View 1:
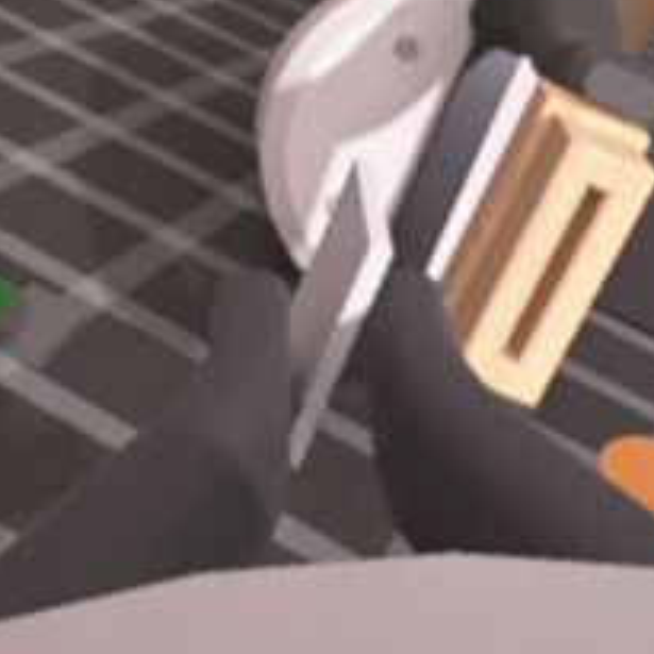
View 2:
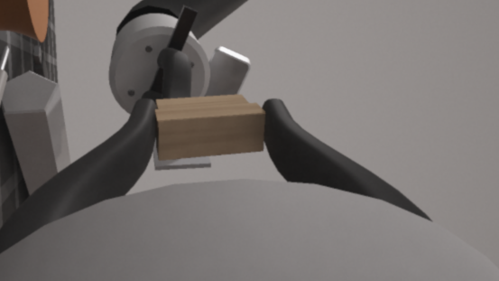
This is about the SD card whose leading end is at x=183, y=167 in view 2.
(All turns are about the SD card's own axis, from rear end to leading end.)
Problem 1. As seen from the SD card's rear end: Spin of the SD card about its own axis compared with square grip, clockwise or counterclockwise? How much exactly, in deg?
clockwise, 21 degrees

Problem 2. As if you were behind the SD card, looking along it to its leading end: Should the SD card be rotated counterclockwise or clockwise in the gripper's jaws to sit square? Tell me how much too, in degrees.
counterclockwise, 21 degrees

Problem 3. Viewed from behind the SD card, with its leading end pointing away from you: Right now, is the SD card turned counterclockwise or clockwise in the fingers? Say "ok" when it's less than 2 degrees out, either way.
clockwise

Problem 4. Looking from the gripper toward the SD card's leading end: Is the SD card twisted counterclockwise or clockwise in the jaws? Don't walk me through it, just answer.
clockwise
